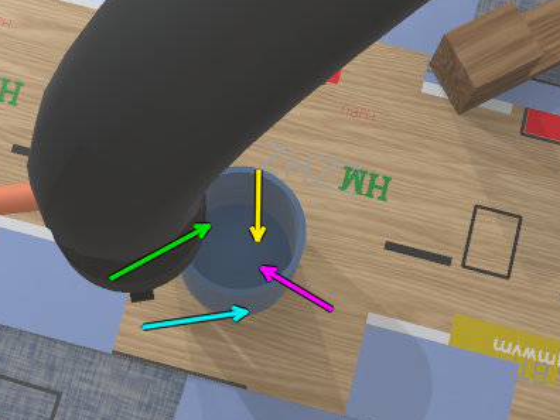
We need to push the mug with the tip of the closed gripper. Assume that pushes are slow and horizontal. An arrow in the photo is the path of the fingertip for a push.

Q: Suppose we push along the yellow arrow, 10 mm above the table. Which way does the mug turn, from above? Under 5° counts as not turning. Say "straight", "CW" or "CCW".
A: CW
